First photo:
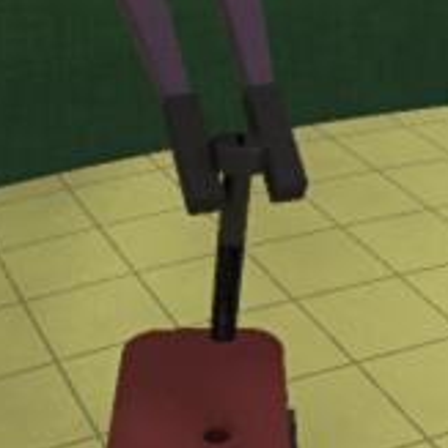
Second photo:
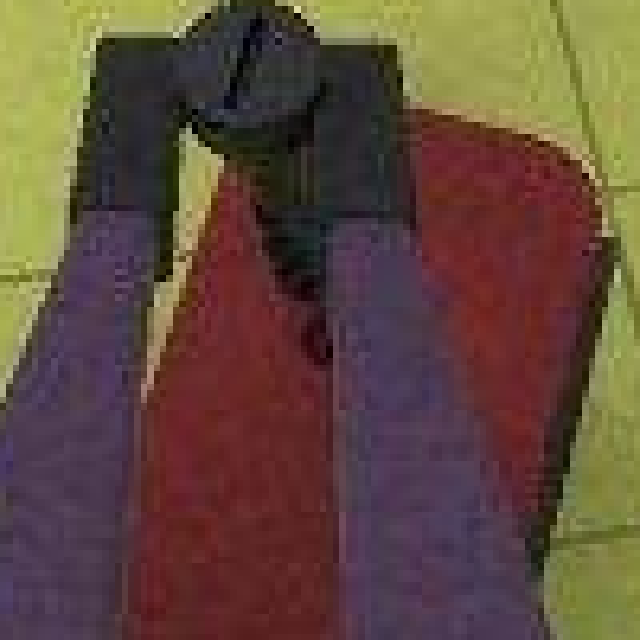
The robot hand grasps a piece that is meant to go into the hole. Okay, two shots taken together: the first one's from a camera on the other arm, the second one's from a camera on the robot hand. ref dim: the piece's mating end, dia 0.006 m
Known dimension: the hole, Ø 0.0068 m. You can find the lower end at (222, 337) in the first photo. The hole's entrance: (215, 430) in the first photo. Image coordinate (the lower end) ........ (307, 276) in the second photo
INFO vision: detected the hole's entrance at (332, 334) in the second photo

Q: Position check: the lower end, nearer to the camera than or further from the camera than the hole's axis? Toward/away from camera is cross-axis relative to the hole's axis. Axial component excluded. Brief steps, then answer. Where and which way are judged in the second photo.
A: The second photo: lower end at (307, 276), hole at (332, 334)
The first photo: lower end at (222, 337), hole at (215, 430)
Let g be the gap along the axis, d the offset away from the second photo's camera, and s the offset to the right in the second photo
s ≈ -2.7 mm
In the second photo it looks 5.3 mm out along the axis: 0.36 g + 0.93 d + 0.02 s = 5.3
In the first photo it looks 20.2 mm out along the axis: 0.78 g - 0.61 d - 0.11 s = 20.2
Solving: g = 23.0 mm, d = -3.2 mm
Answer: nearer

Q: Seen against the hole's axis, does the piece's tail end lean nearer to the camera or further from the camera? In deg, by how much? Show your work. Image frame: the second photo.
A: Lower end at (307, 276)
30 mm back along its center line: (270, 147)
If it were straight, that would be at (312, 133)
The difference has a component of 14.6 px nearer to the camera
At about 11.1 px/mm, that's 14.6 / 11.1 = 1.3 mm
Its tail end leans asin(1.3 / 30) = 2° that way, so its lower end points further from the camera
Answer: 2 deg nearer
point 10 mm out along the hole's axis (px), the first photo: (214, 395)
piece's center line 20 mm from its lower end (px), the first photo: (229, 254)
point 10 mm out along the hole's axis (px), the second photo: (334, 298)
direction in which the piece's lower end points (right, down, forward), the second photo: [0.09, 0.52, 0.85]
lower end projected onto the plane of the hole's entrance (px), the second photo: (304, 361)
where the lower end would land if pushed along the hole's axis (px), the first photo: (224, 420)
